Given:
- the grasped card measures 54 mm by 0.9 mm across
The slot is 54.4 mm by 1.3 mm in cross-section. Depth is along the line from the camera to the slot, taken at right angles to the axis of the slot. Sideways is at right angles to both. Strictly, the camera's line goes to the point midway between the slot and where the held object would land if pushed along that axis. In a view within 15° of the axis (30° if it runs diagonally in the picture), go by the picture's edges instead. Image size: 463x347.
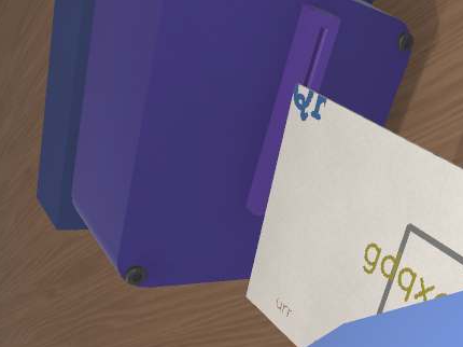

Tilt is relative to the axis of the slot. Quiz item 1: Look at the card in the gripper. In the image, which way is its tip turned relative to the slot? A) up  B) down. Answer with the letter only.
B
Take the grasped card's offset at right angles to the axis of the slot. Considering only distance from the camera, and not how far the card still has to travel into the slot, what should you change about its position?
Move it farther from the camera
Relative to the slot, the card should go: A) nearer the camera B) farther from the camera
B
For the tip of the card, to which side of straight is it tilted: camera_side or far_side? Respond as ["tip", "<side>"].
["tip", "far_side"]
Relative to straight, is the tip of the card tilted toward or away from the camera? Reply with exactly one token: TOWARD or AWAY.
AWAY
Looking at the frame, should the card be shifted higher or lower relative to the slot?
Higher
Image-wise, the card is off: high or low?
Low
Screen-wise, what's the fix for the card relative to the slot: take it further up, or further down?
Take it further up on the screen.
